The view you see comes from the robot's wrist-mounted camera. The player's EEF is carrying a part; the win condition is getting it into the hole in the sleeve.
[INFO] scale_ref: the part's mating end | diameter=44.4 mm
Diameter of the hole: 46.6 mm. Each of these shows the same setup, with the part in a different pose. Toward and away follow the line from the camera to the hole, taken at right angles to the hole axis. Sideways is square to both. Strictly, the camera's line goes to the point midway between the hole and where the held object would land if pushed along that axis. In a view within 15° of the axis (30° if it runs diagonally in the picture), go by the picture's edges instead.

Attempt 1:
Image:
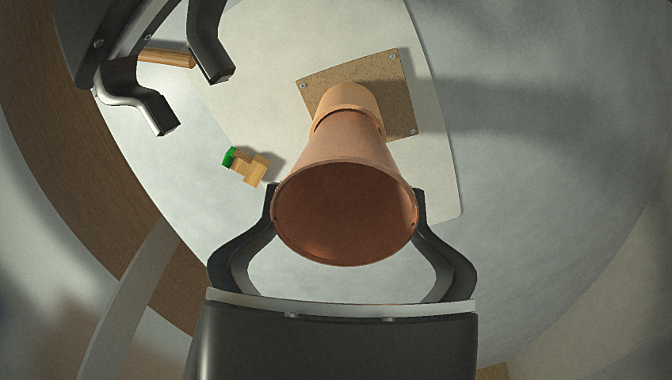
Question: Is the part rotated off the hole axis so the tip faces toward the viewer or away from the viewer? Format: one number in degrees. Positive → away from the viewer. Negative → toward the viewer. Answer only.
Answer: 0

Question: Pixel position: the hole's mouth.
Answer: (347, 141)

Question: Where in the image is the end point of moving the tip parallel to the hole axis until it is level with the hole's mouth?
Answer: (347, 141)

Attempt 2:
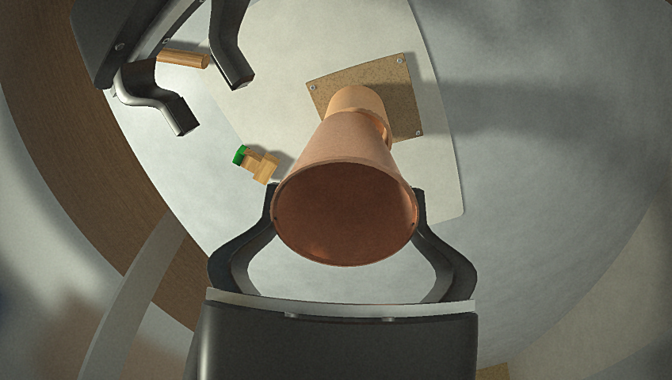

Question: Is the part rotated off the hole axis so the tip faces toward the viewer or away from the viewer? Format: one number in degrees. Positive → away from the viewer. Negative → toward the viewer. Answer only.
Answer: 1

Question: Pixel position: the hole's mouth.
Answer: (355, 142)

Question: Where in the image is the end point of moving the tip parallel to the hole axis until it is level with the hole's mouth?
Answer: (347, 135)

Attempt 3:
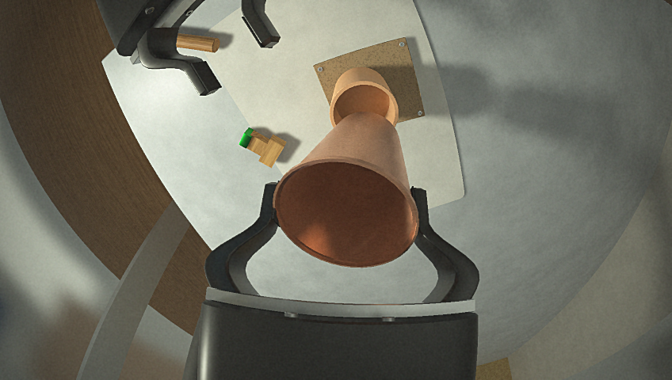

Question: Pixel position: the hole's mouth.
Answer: (364, 114)

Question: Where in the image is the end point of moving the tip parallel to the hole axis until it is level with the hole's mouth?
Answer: (363, 125)

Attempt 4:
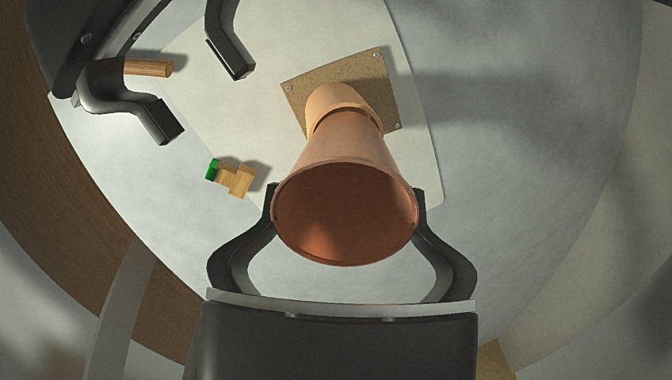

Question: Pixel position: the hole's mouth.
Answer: (346, 139)

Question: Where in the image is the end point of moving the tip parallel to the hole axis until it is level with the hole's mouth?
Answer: (346, 139)

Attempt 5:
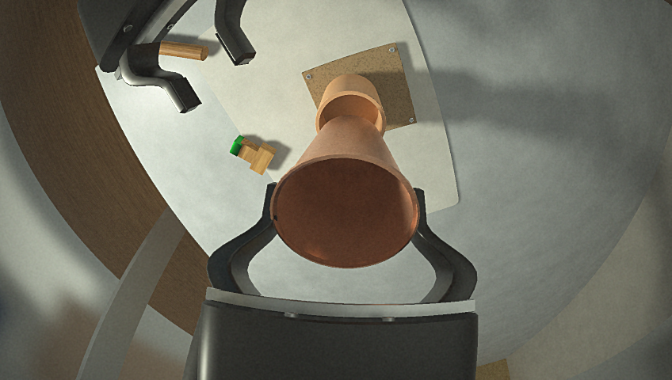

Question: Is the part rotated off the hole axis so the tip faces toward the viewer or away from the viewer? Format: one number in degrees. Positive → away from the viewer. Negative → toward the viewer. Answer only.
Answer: 3

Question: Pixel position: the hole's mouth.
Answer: (350, 125)

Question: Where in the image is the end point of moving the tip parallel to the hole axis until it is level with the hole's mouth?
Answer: (349, 132)

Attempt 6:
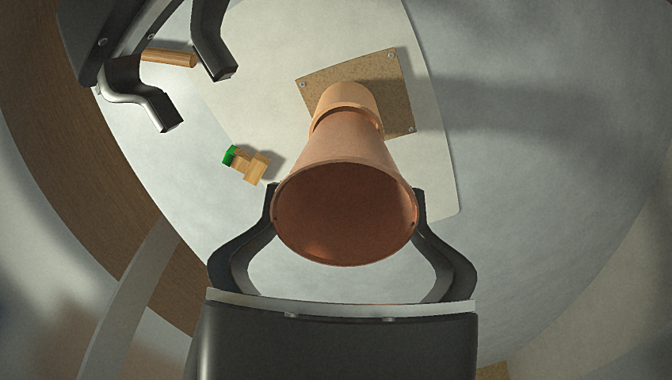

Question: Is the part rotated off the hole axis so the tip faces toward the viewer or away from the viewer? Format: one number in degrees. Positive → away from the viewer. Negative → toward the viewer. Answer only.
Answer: 0

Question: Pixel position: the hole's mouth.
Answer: (346, 138)

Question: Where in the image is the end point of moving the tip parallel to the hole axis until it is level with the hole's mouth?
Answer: (346, 138)
